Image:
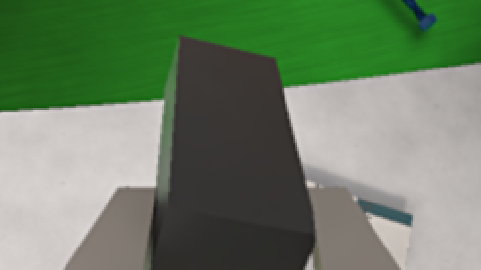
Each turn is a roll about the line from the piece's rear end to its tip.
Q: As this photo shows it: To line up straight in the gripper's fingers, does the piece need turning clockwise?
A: no
